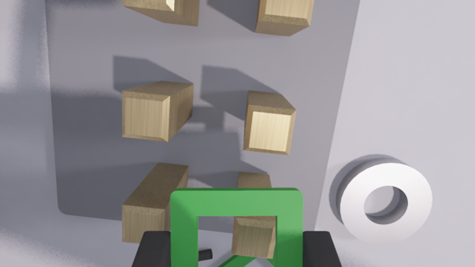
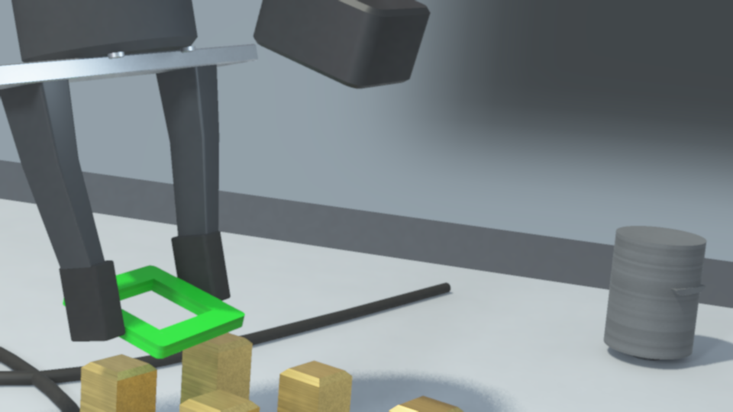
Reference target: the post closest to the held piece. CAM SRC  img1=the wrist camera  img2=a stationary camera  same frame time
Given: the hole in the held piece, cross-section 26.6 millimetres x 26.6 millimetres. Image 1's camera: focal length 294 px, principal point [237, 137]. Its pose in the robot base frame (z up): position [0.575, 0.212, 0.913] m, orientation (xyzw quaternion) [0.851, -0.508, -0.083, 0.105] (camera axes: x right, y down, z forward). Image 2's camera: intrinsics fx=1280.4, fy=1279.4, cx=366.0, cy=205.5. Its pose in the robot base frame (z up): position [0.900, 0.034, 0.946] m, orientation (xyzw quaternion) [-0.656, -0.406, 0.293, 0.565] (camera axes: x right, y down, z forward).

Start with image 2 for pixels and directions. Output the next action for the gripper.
Swing the held piece's back end 8° to the left and 10° away from the viewer, pivoting on its leading end. Turn it 6° clockwise, as seen from its back end. Move the held piece 10 mm to the left. Then slide it straight on.
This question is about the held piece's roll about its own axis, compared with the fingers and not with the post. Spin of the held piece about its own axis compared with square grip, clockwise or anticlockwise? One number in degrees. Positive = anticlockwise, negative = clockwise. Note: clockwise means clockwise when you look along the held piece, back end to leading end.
0
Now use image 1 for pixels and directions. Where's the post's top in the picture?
[254, 241]
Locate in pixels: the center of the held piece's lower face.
[236, 249]
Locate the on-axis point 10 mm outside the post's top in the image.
[254, 257]
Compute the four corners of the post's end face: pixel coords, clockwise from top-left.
[239, 224], [273, 228], [268, 257], [236, 253]
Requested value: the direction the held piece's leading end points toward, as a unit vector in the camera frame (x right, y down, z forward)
[-0.01, -0.05, 1.00]
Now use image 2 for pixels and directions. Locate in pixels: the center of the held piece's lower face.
[154, 315]
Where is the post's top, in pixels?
[119, 362]
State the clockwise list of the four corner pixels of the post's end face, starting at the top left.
[90, 361], [121, 353], [149, 363], [117, 372]
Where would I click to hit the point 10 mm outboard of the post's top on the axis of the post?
[121, 333]
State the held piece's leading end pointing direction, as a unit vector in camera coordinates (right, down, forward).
[-0.23, 0.92, 0.33]
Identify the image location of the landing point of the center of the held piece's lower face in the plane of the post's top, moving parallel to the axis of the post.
[151, 363]
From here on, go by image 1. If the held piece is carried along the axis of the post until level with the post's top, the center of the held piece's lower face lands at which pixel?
[238, 223]
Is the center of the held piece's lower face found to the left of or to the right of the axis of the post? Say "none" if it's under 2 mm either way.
Left
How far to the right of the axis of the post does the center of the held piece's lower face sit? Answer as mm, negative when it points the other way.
-7
